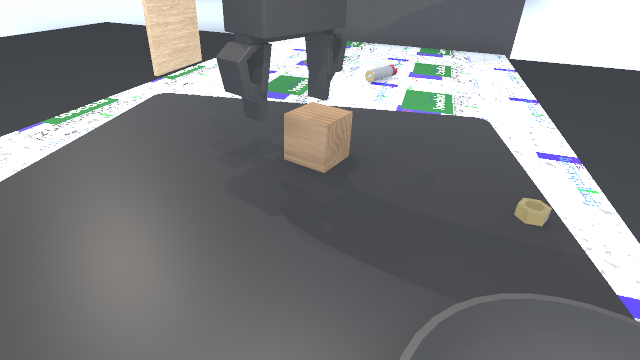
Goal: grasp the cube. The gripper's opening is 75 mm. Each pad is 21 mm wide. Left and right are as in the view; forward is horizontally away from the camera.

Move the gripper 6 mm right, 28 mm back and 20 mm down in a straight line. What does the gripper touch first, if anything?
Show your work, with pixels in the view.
Path of the gripper's tip: (289, 107) to (294, 140)
Height above the table: 41 mm to 21 mm
After 25 mm, a finger hits the cube at (328, 105).
Answer: The cube
